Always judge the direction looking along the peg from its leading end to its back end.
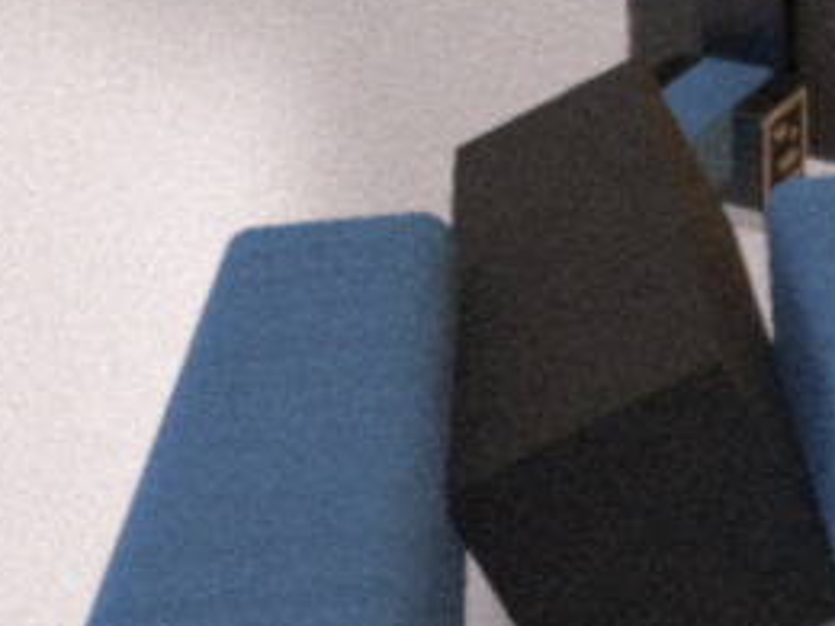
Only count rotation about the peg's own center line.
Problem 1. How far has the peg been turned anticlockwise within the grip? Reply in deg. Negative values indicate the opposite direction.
-23

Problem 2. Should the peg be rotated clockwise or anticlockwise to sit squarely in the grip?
Anticlockwise
